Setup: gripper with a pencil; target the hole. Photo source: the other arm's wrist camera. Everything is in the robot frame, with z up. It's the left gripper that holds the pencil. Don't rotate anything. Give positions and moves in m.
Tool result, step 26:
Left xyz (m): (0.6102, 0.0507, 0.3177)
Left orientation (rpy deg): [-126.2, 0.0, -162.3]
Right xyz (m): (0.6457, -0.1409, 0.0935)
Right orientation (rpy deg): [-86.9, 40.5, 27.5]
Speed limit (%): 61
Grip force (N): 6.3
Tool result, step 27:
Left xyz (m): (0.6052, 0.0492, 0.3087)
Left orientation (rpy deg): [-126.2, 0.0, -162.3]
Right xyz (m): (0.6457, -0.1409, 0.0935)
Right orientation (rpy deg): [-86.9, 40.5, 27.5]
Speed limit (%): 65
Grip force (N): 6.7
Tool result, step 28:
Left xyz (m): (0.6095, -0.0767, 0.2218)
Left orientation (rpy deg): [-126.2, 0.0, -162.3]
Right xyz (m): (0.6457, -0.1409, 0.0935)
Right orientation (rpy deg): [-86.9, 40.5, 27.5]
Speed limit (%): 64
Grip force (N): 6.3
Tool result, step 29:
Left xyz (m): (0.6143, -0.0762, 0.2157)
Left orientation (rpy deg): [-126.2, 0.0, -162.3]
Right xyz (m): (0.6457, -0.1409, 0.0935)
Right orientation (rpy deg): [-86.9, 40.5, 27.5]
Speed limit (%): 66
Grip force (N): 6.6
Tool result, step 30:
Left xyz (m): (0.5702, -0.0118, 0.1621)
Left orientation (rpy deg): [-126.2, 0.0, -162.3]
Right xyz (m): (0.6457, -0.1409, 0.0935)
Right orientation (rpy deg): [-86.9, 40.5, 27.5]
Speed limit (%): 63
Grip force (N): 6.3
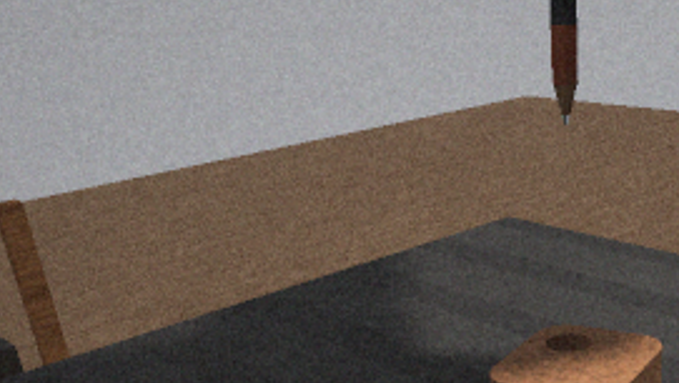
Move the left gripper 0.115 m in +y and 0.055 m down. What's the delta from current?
(0.0000, 0.1150, -0.0550)
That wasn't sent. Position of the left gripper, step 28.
(0.6095, -0.0767, 0.2218)
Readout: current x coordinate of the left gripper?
0.5702 m
